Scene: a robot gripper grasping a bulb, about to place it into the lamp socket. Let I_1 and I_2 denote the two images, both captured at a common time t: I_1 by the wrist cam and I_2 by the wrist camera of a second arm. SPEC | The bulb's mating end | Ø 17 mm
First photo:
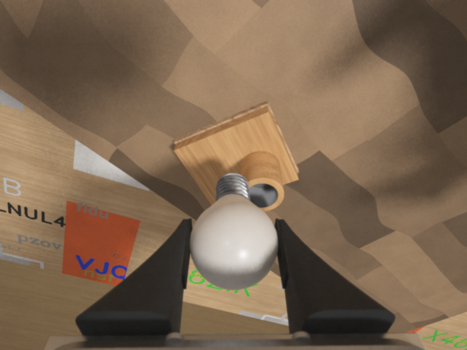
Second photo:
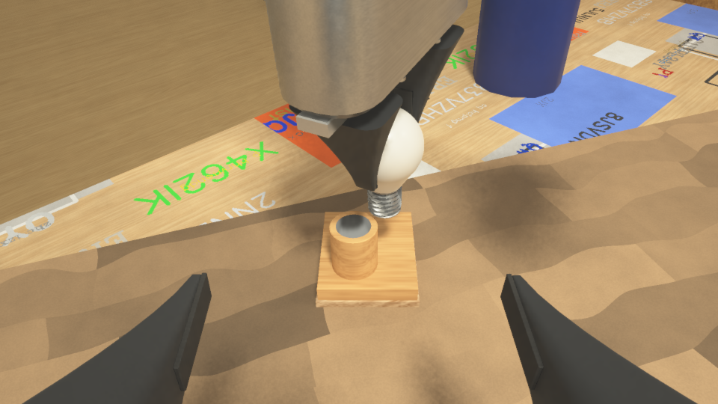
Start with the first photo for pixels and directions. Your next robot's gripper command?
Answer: Swing the bulb's tail end 3.1° left, pivoting on its leading end. Shift the bulb 15.4 mm right and 10.2 mm away from the camera. Then push it straight in.
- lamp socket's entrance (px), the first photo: [261, 195]
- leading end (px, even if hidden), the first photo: [232, 184]
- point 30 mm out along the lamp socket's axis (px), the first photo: [264, 238]
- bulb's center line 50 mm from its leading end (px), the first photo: [234, 266]
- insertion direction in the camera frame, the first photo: [0.03, -0.61, 0.79]
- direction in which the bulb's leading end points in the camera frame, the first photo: [-0.02, -0.61, 0.79]
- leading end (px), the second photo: [384, 208]
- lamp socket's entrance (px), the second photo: [353, 225]
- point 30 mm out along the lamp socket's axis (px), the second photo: [351, 176]
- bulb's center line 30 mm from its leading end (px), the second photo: [384, 160]
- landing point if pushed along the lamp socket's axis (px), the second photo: [384, 212]
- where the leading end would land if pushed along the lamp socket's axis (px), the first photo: [232, 181]

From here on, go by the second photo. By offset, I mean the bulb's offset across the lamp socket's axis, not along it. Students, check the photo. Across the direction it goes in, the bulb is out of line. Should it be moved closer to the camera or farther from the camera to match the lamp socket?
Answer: Closer

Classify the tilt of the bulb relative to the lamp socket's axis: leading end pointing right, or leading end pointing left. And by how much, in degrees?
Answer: right, 1.4°

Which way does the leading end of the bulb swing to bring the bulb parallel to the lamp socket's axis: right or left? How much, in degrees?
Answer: left, 1.4°
